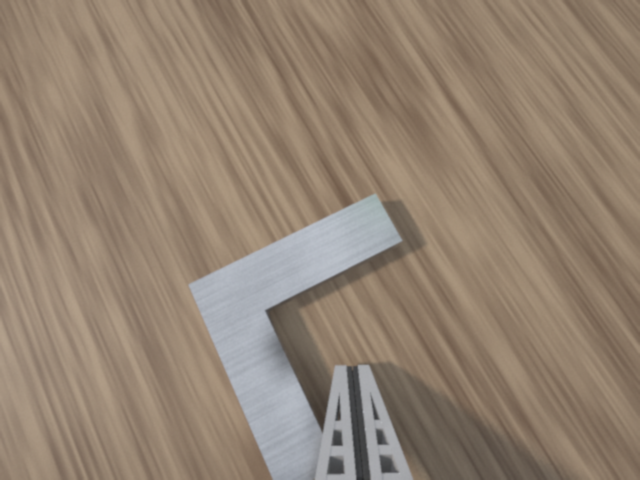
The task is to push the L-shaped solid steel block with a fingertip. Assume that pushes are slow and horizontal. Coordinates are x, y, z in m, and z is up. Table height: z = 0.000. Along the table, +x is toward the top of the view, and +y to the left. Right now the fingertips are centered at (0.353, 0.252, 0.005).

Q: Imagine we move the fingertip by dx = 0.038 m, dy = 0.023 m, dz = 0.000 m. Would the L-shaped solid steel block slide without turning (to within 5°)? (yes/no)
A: no

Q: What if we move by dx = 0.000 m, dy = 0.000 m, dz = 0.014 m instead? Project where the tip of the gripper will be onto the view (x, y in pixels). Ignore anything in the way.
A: (354, 377)

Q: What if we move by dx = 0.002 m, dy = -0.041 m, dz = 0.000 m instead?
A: (472, 367)

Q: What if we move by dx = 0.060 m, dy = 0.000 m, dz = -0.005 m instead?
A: (348, 207)
